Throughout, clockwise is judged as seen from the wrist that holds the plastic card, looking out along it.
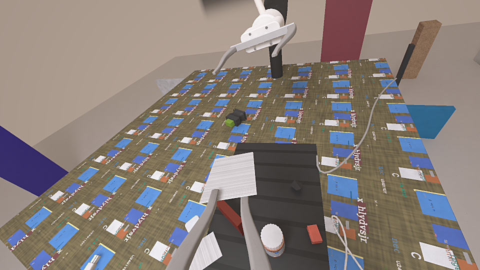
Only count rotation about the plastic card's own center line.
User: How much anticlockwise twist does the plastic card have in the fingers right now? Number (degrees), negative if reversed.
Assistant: 13.5
